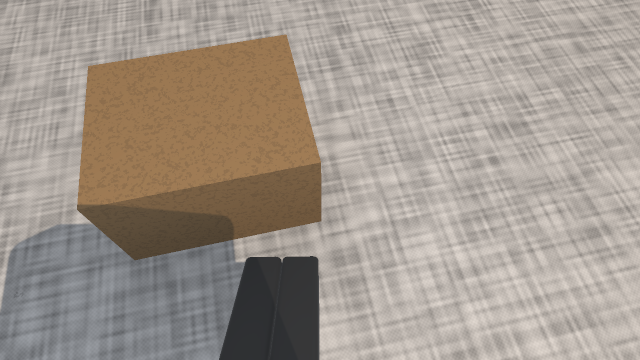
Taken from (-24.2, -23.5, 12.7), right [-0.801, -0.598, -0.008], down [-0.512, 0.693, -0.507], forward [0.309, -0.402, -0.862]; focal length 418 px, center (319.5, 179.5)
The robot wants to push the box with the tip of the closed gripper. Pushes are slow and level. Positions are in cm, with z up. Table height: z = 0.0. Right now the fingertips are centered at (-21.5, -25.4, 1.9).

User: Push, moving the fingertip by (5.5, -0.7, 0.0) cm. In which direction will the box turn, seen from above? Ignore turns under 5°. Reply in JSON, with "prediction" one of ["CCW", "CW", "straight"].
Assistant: {"prediction": "CW"}

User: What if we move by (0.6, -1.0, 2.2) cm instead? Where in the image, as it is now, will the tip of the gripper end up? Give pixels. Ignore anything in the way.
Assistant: (282, 205)
